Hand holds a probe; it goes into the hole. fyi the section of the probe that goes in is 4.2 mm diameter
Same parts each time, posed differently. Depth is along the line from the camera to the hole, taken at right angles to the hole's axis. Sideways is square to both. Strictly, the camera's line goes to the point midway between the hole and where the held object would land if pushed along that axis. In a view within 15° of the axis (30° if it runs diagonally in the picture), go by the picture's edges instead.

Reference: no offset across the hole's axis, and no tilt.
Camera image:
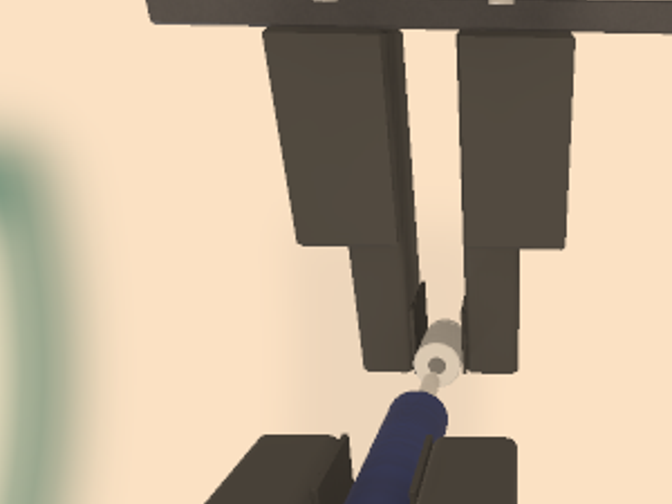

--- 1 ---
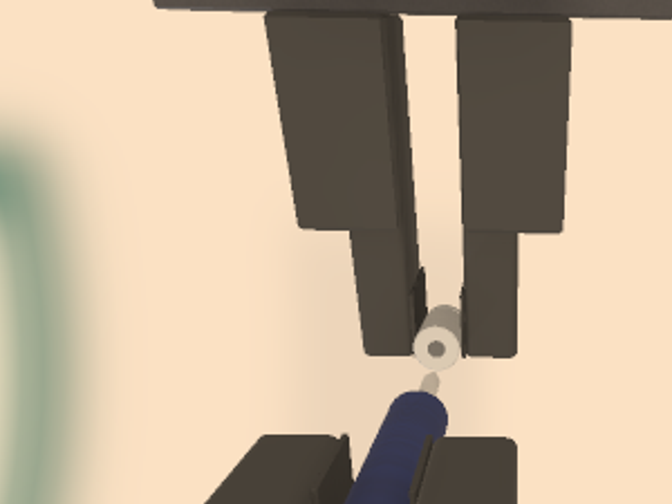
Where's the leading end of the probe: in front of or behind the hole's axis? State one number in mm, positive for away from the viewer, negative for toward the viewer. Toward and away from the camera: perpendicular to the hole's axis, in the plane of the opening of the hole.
+2.8
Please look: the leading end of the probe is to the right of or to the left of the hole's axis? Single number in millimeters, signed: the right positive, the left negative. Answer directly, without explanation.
+1.6

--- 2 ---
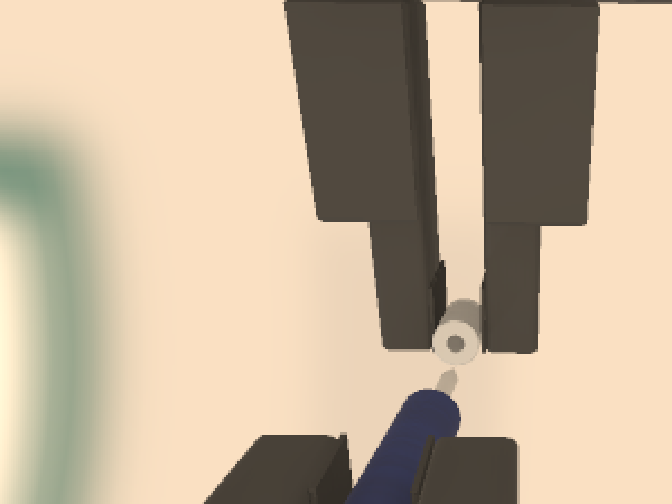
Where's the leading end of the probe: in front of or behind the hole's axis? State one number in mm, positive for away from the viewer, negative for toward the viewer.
+4.3
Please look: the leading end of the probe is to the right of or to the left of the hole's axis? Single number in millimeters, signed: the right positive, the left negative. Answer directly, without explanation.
+1.9

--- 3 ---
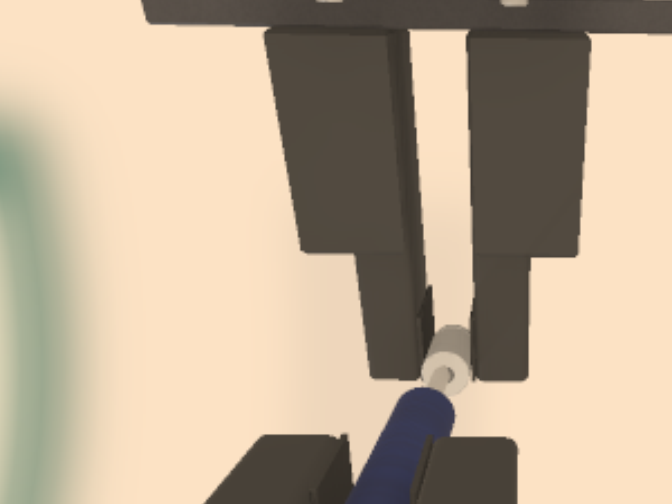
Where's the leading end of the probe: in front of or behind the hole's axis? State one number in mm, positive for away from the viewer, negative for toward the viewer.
-2.4
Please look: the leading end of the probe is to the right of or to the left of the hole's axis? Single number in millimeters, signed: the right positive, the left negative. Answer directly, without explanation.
-0.7

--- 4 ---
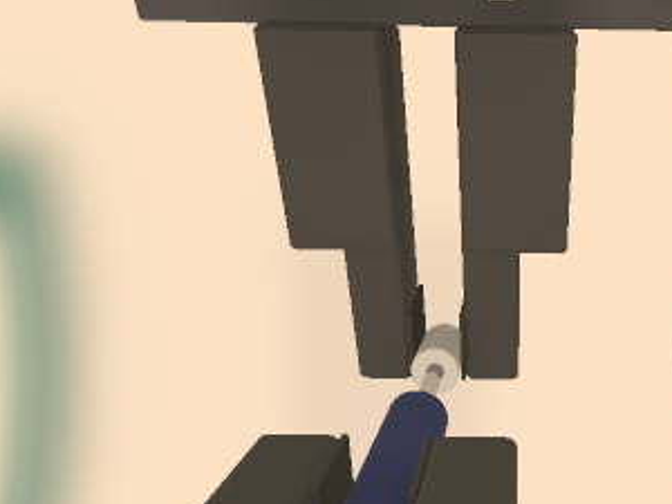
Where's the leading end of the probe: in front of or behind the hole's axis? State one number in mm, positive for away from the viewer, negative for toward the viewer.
+0.1
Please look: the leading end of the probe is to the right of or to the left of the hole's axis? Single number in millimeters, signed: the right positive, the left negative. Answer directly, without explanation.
-0.1

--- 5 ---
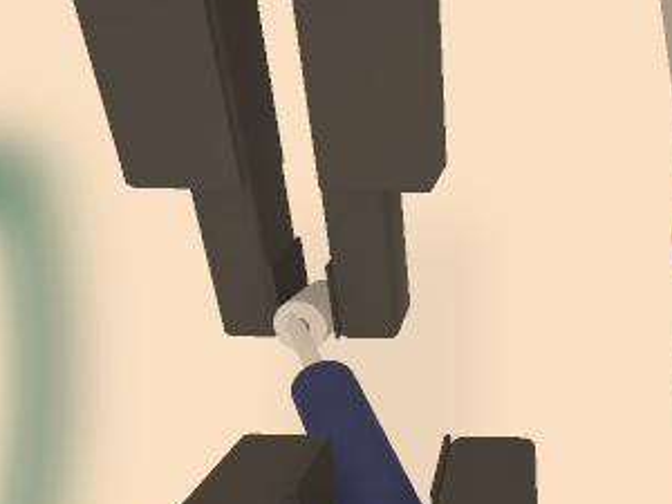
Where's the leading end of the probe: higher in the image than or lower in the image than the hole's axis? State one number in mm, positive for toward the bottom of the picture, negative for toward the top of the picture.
-3.6
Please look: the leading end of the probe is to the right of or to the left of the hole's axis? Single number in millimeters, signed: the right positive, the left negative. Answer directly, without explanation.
-1.4

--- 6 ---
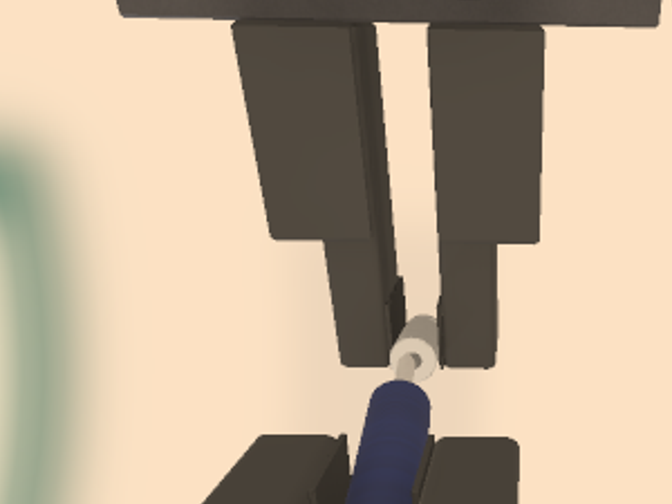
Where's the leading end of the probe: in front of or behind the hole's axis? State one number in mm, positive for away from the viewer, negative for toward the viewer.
-3.5
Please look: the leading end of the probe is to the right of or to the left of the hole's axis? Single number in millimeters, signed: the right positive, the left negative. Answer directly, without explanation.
-1.9

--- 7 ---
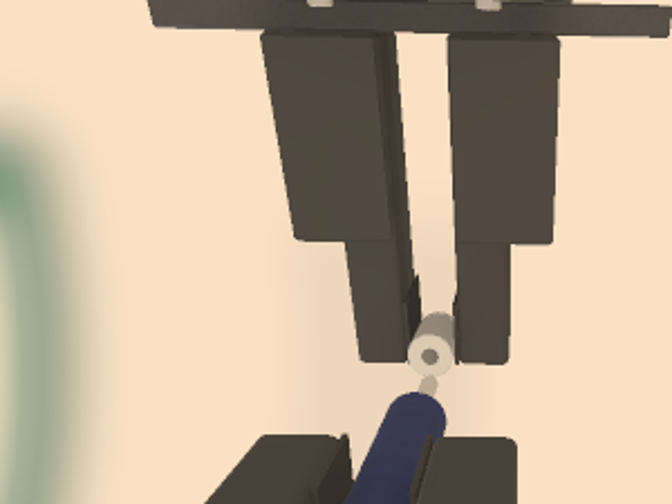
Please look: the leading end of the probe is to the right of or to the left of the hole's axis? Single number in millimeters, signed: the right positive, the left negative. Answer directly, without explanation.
+2.2
